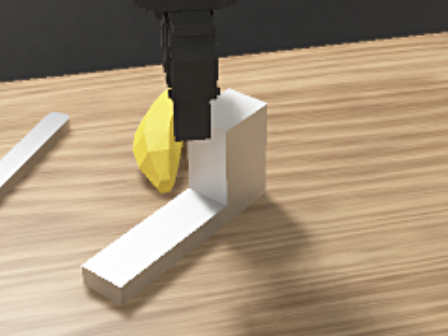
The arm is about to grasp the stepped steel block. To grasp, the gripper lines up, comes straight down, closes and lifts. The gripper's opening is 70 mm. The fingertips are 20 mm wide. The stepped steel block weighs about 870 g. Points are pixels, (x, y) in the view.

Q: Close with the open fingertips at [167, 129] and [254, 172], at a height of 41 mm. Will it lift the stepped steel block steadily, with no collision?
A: Yes.
